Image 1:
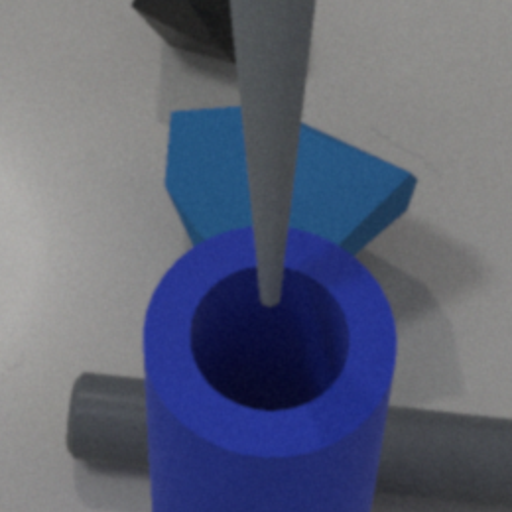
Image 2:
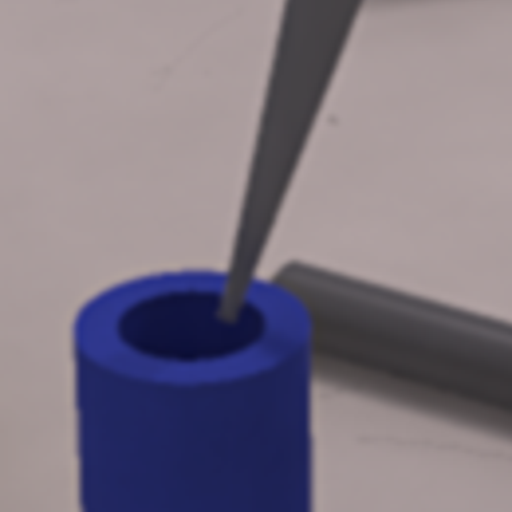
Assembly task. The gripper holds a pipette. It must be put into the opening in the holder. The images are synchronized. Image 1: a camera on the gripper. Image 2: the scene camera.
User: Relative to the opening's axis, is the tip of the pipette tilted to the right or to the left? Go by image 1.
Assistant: Right
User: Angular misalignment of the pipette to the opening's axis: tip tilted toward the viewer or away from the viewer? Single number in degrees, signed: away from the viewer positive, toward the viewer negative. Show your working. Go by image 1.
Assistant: If it were straight, the pipette would be seen about 28° from end-on
It's seen about 45° from end-on
Its top leans 45 - 28 = 17° away from the viewer, so its tip points toward the viewer
=> -17
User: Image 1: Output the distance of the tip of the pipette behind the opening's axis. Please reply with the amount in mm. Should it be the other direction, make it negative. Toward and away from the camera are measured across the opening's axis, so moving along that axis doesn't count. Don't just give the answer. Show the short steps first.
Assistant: Image 1: tip at (270, 299), opening at (269, 336)
Image 2: tip at (227, 317), opening at (191, 325)
Let g be the gap along the axis, d the offset away from image 1's camera, and s the offset to the right in image 1
s ≈ -0.2 mm
In image 1 it looks 3.9 mm out along the axis: 0.46 g + 0.89 d = 3.9
In image 2 it looks 0.8 mm out along the axis: 0.88 g + 0.07 d - 0.47 s = 0.8
Solving: g = 0.5 mm, d = 4.1 mm
=> 4.1
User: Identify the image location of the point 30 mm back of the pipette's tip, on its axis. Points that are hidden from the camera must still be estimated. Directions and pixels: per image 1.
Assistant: (272, 76)
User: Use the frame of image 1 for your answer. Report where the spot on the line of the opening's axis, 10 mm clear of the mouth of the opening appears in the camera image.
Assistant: (272, 290)
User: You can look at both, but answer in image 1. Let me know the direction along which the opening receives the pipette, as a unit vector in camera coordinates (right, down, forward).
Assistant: [0.02, 0.64, 0.77]
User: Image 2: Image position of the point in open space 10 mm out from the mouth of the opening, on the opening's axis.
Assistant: (189, 246)
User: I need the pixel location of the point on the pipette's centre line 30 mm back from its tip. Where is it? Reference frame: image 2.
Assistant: (300, 76)
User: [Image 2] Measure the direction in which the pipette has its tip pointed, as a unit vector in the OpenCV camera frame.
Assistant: [-0.23, 0.88, 0.42]
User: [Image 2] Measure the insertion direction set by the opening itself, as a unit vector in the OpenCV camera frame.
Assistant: [0.06, 0.87, 0.49]
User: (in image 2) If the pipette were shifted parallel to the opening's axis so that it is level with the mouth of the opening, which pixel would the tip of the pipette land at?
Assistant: (227, 321)
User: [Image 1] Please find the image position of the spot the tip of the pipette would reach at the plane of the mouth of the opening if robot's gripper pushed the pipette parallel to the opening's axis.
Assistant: (269, 301)
